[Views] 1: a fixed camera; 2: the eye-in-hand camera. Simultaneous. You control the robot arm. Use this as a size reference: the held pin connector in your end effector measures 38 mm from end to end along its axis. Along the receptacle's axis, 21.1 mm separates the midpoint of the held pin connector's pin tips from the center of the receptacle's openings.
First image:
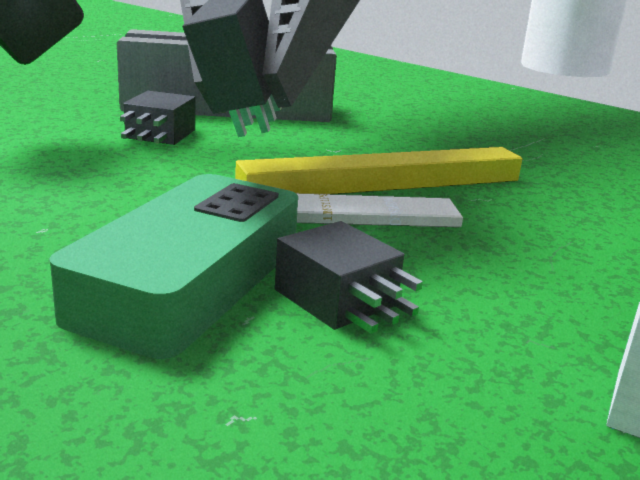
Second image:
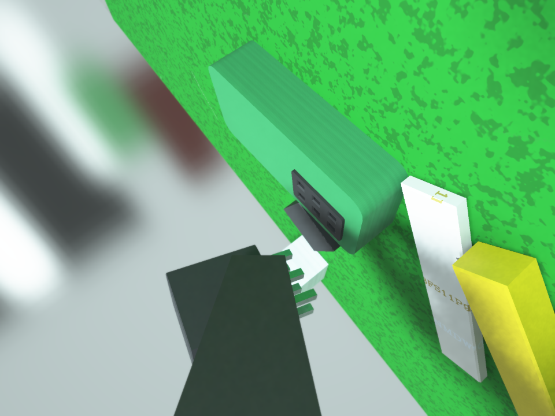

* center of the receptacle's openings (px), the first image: (237, 199)
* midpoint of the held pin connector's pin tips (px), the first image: (260, 121)
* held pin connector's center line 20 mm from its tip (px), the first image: (241, 63)
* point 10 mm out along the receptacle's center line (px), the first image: (238, 169)
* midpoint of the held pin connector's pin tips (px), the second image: (300, 280)
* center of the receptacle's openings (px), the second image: (315, 206)
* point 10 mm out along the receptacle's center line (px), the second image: (293, 223)
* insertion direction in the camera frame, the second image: [0.78, -0.58, 0.22]
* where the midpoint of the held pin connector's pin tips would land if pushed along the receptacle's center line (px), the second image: (350, 240)
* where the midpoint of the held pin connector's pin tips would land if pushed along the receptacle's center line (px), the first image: (258, 182)
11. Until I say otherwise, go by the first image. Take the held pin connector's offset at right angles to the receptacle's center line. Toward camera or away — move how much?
16.0 mm toward the camera.
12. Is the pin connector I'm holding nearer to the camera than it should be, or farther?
It's farther than it should be.
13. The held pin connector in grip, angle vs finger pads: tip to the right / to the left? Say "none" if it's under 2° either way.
right
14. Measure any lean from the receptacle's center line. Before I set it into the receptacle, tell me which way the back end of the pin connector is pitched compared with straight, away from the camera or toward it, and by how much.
Toward the camera by 6.4°
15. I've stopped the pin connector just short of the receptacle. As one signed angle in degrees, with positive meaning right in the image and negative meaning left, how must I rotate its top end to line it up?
19.8°
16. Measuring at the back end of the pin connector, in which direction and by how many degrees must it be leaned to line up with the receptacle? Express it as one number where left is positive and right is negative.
-19.8°
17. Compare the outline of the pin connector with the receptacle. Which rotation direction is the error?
Counterclockwise
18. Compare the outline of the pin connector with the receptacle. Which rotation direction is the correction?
Clockwise
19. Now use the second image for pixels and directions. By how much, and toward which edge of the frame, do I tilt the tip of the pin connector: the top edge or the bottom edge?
18.2° toward the top edge
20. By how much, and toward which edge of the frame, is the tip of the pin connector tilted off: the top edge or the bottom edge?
18.2° toward the bottom edge
